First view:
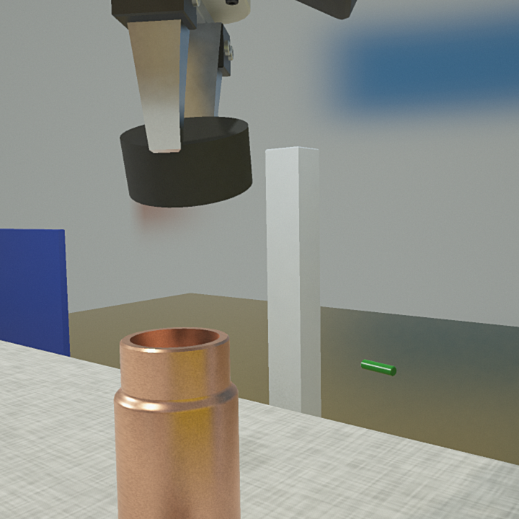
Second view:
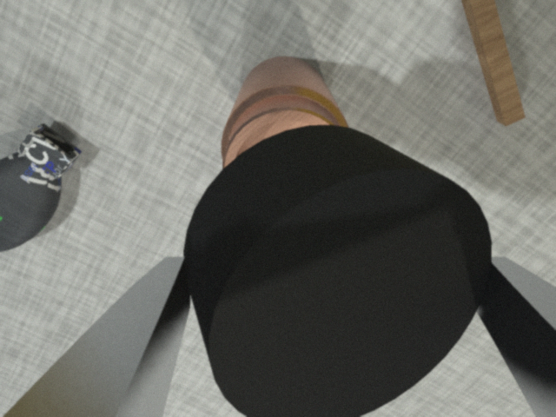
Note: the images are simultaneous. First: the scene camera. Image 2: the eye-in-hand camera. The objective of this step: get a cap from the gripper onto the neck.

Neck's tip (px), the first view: [175, 337]
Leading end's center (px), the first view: [191, 186]
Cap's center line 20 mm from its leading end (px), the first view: [184, 132]
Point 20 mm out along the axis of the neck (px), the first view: [173, 285]
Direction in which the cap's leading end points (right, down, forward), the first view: [0.07, 0.91, 0.42]
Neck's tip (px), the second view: [287, 173]
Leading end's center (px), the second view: [306, 243]
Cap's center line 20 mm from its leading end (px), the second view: [360, 312]
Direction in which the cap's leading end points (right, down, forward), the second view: [-0.34, -0.43, 0.84]
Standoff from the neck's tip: 56.5 mm
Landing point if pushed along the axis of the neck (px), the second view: [295, 148]
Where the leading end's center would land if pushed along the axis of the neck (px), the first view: [195, 338]
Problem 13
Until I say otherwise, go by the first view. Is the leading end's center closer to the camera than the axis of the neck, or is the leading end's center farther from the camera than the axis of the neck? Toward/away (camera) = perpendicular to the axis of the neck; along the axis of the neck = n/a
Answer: Closer
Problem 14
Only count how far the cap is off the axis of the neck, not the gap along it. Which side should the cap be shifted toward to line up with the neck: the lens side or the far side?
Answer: the far side
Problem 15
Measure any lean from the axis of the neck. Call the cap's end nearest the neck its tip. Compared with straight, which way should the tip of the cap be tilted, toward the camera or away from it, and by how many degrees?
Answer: Toward the camera, 19.3°
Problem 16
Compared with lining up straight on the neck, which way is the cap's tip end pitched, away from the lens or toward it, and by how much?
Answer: Away from the lens, 19.3°
